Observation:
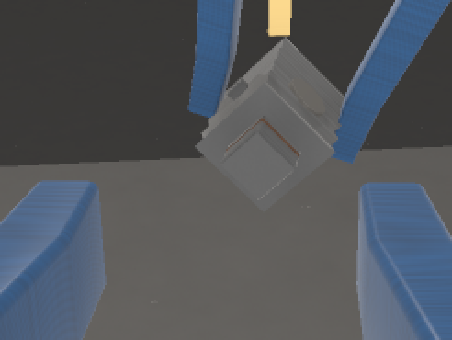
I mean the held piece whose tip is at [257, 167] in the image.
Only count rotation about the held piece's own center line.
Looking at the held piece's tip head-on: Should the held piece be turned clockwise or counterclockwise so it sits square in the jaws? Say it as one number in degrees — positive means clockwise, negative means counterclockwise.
-29
